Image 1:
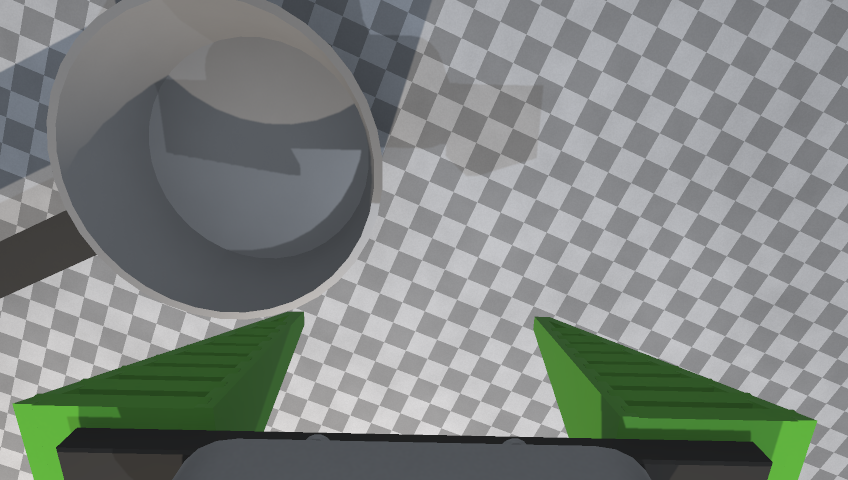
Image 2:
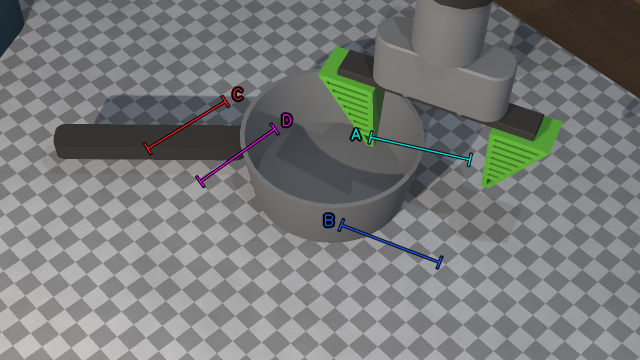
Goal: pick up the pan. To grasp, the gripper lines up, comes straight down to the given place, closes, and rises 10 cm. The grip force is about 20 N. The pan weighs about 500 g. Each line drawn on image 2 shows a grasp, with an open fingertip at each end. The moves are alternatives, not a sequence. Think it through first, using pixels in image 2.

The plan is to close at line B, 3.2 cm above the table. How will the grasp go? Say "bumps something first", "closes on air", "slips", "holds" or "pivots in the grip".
Open fingertips: (341, 225) and (439, 262)
Way in: a finger hits the pan at (342, 207).
Answer: bumps something first

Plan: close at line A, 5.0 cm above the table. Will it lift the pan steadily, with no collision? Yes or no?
Open fingertips: (370, 137) and (469, 159)
Way in: clear.
The fingers overlap it by 0.4 cm from their tips.
Width at the pads: 0.4 cm
Once gripped, the pads press on it about 10° from head-on.
Weight: about 500 g
Center of mass: (317, 162), 7.5 cm horizontally from the middle of where it's gripped
That's more twist than the pads can resist.
Answer: No
